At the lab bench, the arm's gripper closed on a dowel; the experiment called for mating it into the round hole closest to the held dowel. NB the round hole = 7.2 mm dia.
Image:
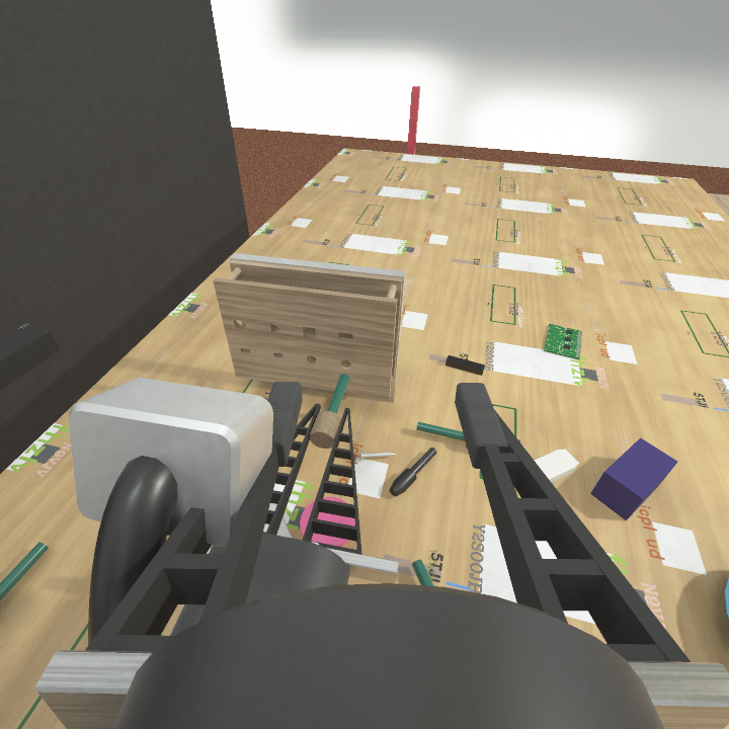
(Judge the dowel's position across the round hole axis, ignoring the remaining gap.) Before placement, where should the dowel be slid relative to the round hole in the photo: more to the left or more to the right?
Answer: It should be slid more to the left.

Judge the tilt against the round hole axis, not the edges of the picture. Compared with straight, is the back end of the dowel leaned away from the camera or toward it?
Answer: Away from the camera

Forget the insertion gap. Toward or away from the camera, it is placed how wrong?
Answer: Too much toward the camera
